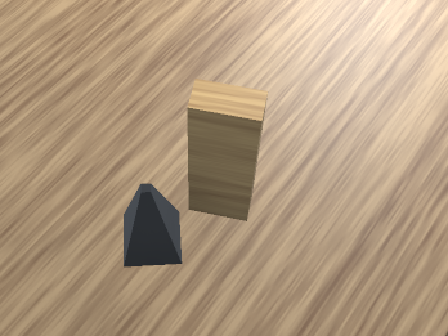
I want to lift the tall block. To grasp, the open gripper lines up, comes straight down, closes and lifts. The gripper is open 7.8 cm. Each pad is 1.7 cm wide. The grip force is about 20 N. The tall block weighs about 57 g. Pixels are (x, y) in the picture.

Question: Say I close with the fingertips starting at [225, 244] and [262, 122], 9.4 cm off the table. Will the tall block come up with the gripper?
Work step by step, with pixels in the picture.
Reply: Way in: a finger hits the tall block at [253, 94].
Answer: No.
